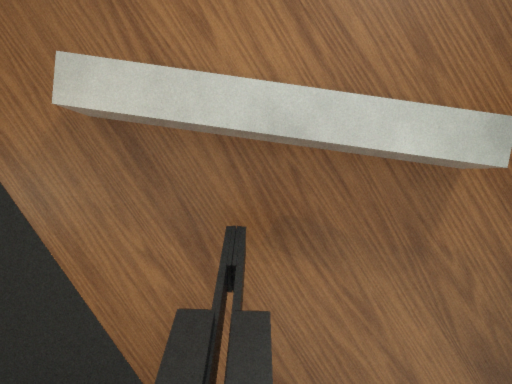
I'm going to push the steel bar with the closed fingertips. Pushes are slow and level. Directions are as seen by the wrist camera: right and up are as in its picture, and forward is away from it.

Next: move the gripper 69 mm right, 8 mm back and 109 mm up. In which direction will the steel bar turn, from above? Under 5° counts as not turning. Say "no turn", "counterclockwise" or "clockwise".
counterclockwise

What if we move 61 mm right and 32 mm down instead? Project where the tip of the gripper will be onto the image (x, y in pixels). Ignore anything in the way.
(343, 295)

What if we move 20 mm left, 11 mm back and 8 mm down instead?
(197, 257)

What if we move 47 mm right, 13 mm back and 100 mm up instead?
(324, 50)
